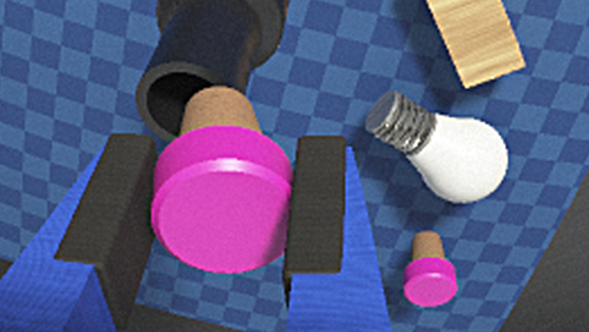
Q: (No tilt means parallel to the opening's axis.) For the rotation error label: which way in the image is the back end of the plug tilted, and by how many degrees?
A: Right, 9°

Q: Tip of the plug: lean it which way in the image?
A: Right

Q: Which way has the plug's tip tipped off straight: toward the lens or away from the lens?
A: Away from the lens, by 9°.

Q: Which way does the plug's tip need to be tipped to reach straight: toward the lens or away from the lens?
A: Toward the lens, by 9°.

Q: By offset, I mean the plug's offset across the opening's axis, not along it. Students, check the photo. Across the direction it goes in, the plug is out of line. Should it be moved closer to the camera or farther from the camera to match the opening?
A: Farther

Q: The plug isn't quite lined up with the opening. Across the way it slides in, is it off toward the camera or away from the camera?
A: toward

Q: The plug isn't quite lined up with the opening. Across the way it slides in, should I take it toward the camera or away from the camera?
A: away

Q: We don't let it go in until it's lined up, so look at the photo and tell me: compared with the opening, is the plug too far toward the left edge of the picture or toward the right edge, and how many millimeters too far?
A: Toward the right edge, 5.5 mm
